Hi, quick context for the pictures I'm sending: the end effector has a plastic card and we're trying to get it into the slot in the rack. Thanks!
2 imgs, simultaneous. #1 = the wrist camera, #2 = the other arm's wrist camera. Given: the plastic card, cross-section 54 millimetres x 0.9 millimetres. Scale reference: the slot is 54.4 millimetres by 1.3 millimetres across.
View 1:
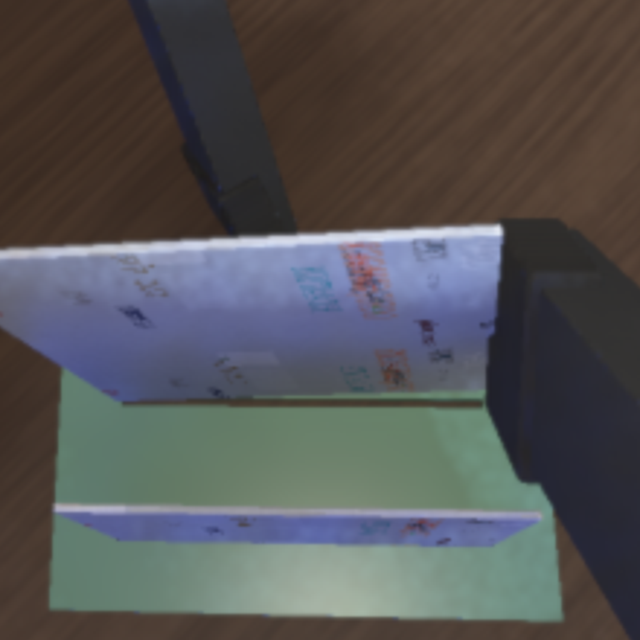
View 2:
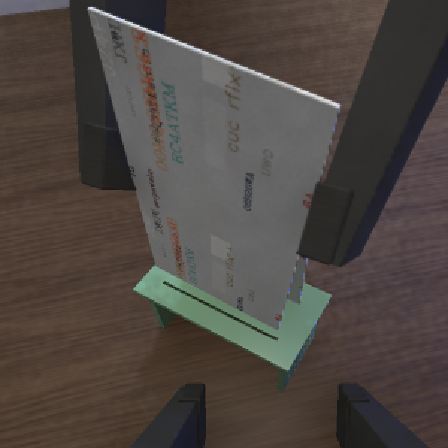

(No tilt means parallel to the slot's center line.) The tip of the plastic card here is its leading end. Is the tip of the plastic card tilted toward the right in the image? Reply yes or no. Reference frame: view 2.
no
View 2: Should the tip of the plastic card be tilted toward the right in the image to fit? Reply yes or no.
yes
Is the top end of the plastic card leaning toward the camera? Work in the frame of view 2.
Yes
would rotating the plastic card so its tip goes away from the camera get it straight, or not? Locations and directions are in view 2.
no
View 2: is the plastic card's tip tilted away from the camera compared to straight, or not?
yes
